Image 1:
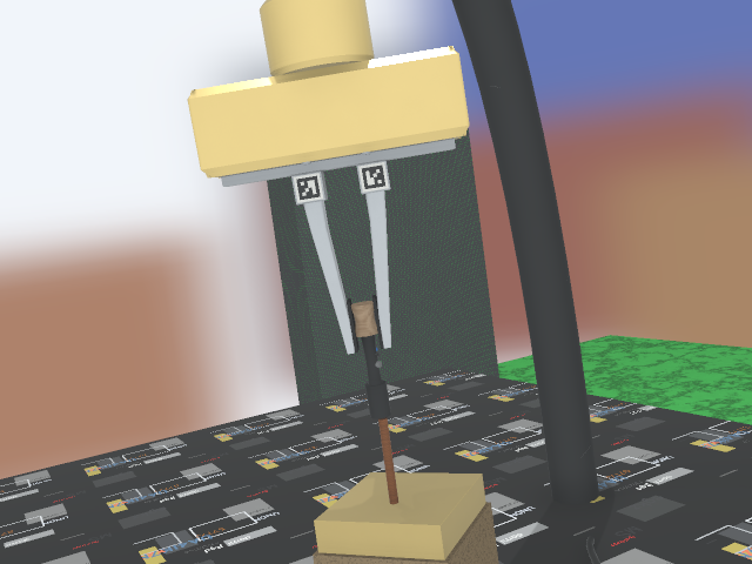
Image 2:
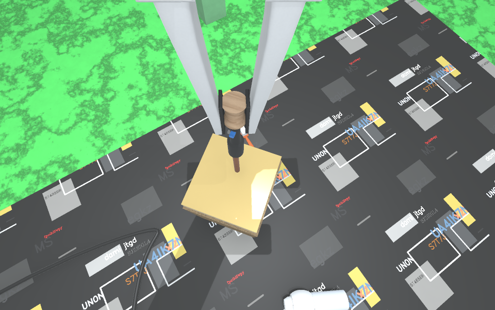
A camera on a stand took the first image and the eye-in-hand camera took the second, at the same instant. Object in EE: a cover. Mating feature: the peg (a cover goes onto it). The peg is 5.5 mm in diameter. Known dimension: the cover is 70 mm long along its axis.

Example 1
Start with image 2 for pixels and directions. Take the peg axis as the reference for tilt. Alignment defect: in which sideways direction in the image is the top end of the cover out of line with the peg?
Right
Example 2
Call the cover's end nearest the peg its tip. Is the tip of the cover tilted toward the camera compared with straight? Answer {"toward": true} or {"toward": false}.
{"toward": true}
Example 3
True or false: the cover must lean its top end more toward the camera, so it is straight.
True
